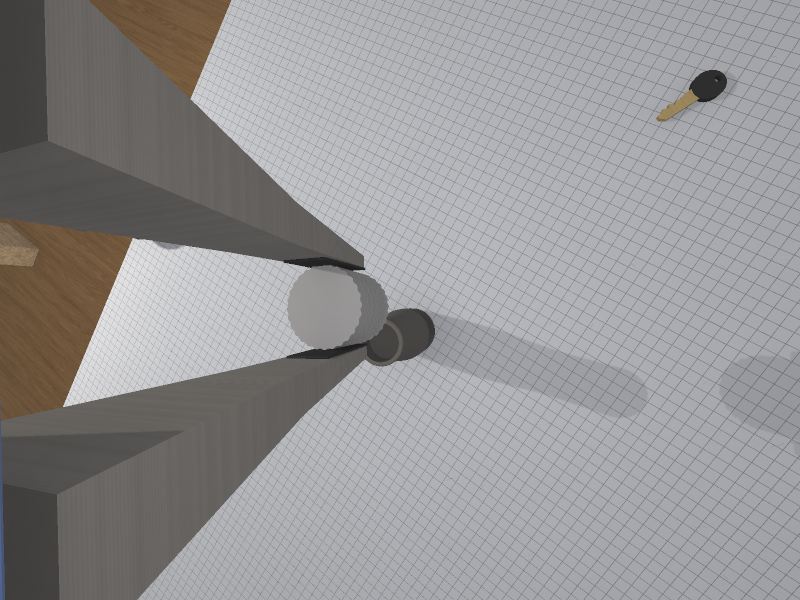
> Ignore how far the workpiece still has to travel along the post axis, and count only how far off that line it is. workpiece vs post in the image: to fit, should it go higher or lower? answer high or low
low

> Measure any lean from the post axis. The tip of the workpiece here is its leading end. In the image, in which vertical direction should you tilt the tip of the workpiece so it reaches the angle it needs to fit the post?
Up
